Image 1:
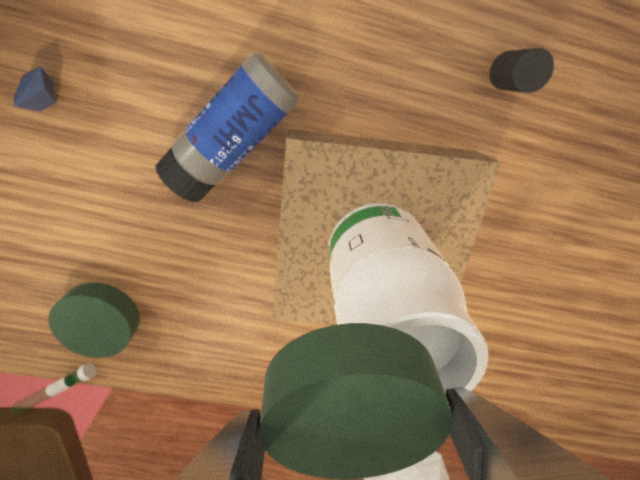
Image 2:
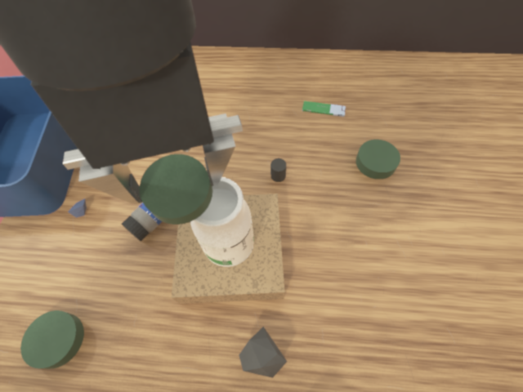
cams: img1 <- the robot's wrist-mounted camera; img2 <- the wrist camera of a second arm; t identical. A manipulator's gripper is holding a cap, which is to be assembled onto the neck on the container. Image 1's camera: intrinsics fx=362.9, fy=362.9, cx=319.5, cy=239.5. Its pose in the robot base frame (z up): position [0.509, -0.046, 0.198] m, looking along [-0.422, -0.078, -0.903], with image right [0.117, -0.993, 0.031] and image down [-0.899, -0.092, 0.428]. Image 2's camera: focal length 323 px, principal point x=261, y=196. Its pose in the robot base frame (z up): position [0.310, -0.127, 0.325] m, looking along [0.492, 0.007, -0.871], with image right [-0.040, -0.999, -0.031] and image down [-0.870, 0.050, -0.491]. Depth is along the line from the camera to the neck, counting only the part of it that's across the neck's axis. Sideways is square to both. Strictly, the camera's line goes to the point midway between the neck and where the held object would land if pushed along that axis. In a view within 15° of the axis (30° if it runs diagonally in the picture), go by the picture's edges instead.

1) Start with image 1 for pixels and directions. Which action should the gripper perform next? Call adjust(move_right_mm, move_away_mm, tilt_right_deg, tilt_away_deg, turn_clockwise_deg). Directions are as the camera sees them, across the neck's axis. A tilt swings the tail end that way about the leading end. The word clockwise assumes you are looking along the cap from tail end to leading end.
adjust(21.7, 11.2, 2, -8, 0)
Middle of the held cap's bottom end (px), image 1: x=349, y=381
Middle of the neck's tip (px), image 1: x=421, y=369
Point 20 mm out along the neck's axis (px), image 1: x=443, y=425
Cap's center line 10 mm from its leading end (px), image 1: x=353, y=415
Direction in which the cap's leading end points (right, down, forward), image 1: [-0.04, -0.55, 0.83]
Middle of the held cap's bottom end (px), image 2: x=179, y=192
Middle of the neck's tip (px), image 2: x=215, y=200
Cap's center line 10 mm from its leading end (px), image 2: x=176, y=187
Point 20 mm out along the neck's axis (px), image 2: x=210, y=186
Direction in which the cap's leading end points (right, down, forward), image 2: [0.00, 0.36, 0.93]
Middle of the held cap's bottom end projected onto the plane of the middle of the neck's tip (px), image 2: x=182, y=199
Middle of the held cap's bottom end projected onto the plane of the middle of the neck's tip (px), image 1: x=346, y=358
